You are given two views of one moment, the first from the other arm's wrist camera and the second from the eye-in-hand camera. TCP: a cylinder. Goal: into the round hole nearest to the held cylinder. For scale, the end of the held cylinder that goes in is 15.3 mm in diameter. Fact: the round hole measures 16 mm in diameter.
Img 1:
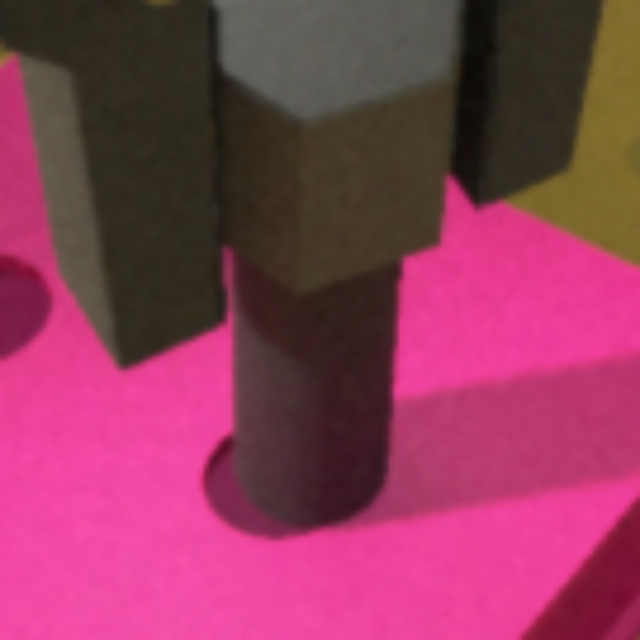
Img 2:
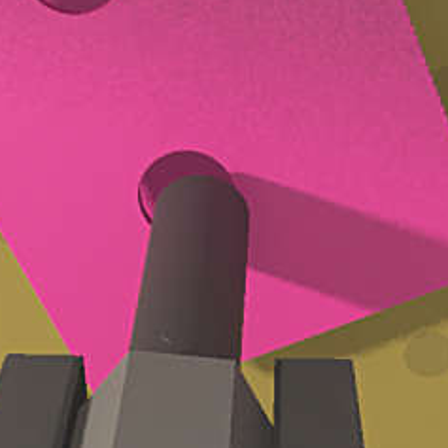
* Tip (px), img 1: x=311, y=460
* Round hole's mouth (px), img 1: x=282, y=475
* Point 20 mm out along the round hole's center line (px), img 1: x=263, y=345
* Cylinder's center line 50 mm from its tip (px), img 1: x=319, y=165
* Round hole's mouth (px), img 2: x=187, y=197
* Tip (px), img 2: x=202, y=216
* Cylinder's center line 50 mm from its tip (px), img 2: x=176, y=426
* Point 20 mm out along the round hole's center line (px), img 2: x=175, y=246
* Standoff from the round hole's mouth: 2.9 mm
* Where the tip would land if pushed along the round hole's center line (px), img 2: x=203, y=209
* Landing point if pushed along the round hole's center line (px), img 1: x=314, y=478

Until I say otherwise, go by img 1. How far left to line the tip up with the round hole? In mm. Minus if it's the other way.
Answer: 3.1

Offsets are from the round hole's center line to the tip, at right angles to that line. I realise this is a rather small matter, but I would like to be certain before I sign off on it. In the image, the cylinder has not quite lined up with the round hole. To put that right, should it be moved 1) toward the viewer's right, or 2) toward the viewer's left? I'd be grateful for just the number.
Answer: 2

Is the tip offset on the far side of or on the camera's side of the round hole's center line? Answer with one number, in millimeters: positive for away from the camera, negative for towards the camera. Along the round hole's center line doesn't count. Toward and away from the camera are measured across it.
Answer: -0.9

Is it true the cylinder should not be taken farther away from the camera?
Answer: No

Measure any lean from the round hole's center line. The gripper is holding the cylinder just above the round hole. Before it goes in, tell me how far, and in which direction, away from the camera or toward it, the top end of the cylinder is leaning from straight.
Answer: 9 degrees, toward the camera

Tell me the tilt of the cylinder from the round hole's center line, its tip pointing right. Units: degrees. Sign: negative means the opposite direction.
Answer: -4

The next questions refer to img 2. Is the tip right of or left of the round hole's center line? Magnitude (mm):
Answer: Right, 2.9 mm

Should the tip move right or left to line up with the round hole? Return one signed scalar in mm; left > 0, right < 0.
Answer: 2.9
